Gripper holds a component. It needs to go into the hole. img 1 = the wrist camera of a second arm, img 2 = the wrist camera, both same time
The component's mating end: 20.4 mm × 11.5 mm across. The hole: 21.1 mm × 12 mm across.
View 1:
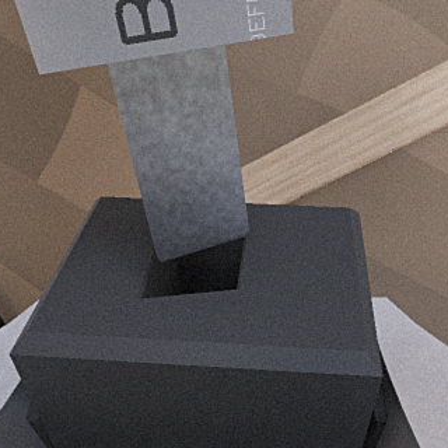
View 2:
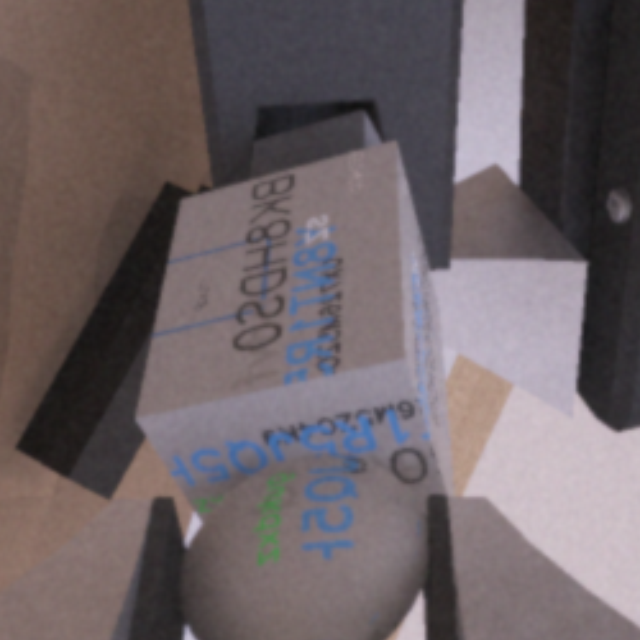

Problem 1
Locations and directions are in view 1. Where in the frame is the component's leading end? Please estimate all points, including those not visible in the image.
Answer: (198, 221)
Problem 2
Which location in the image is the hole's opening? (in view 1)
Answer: (199, 250)
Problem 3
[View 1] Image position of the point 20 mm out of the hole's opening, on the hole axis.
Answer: (188, 104)
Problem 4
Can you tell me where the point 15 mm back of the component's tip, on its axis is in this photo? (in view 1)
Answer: (175, 102)
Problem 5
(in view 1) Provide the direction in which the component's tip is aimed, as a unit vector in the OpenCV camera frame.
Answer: [0.12, 0.79, 0.60]
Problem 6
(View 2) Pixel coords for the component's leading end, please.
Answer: (322, 163)
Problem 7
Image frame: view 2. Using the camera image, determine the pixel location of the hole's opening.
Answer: (318, 151)
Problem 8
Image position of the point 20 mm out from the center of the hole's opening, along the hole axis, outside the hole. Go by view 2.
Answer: (333, 212)
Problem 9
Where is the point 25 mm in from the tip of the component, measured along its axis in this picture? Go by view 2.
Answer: (316, 274)
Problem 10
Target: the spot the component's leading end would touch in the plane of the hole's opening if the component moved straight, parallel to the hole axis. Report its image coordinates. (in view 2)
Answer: (318, 150)
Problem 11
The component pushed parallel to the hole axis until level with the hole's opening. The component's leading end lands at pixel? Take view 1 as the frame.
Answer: (200, 250)
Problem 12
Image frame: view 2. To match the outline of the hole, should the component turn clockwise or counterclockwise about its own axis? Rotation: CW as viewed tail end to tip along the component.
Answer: clockwise
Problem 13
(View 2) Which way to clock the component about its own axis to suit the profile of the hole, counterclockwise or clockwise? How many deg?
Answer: 15 degrees clockwise
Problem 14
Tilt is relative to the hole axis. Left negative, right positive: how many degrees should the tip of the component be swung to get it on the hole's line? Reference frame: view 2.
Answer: -8°
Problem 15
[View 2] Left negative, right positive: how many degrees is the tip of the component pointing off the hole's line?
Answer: 8°
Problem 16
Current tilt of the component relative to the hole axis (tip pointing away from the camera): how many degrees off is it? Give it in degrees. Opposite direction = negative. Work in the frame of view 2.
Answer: -6
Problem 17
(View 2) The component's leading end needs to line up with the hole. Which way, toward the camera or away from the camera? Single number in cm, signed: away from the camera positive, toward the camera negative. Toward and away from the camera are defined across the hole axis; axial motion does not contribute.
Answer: 0.02
